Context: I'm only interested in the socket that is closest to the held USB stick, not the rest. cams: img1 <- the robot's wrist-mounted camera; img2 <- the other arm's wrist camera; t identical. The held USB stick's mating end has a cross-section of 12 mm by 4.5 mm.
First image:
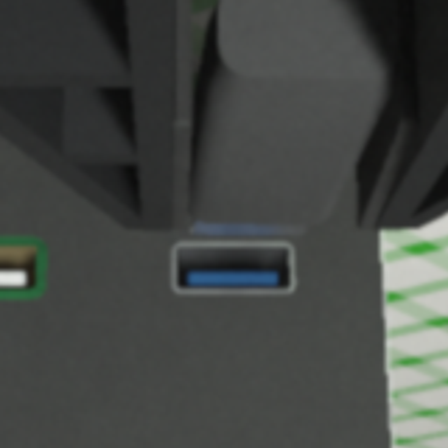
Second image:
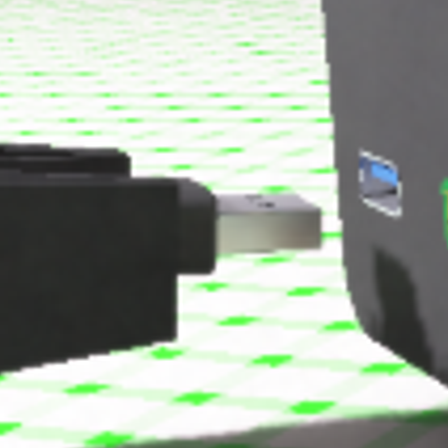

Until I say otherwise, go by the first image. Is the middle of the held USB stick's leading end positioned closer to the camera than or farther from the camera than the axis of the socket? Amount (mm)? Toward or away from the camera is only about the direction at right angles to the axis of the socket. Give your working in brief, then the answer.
The first image: tip at [247, 215], socket at [233, 267]
The second image: tip at [309, 220], socket at [379, 183]
Let g be the gap along the axis, d the offset away from the first image's camera, and s the offset to the right in the first image
s ≈ 0.9 mm
In the first image it looks 5.7 mm out along the axis: 0.34 g + 0.94 d - 0.01 s = 5.7
In the second image it looks 8.3 mm out along the axis: 0.95 g + 0.09 d + 0.3 s = 8.3
Solving: g = 8.2 mm, d = 3.1 mm
So: farther, 3.1 mm
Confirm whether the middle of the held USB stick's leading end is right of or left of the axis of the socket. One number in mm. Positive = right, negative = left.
+0.9
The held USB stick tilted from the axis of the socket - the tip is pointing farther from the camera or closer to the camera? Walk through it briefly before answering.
If it were straight, the held USB stick would be seen about 21° from end-on
It's seen about 16° from end-on
Its back end leans 21 - 16 = 5° closer to the camera, so its tip points farther from the camera
So: farther
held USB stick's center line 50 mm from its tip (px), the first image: [303, 44]
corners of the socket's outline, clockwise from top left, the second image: [359, 153], [396, 168], [400, 215], [363, 198]
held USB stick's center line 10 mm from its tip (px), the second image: [221, 224]
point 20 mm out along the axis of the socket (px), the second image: [207, 210]
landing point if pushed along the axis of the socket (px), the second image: [377, 209]
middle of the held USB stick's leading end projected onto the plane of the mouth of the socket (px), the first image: [244, 241]
